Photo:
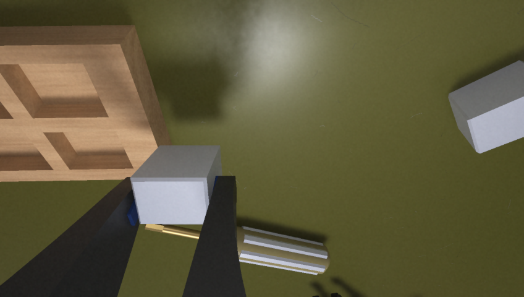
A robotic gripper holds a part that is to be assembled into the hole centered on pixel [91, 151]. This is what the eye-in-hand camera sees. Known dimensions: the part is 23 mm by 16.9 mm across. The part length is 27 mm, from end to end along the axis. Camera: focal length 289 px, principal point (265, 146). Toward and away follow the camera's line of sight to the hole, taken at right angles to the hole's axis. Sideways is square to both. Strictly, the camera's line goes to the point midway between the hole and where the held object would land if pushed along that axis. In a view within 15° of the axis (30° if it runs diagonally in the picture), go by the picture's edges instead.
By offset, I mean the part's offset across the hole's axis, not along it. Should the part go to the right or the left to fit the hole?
It should go to the left.
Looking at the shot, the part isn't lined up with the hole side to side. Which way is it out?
Right
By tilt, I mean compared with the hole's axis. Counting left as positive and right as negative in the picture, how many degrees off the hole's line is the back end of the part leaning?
12°
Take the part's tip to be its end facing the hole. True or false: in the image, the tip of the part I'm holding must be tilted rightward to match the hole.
False
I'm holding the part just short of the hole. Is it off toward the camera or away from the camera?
It's off toward the camera.
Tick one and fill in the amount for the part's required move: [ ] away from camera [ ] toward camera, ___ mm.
Away from camera, 21.4 mm
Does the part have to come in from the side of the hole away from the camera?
No
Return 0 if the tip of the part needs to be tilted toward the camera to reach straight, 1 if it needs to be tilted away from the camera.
0
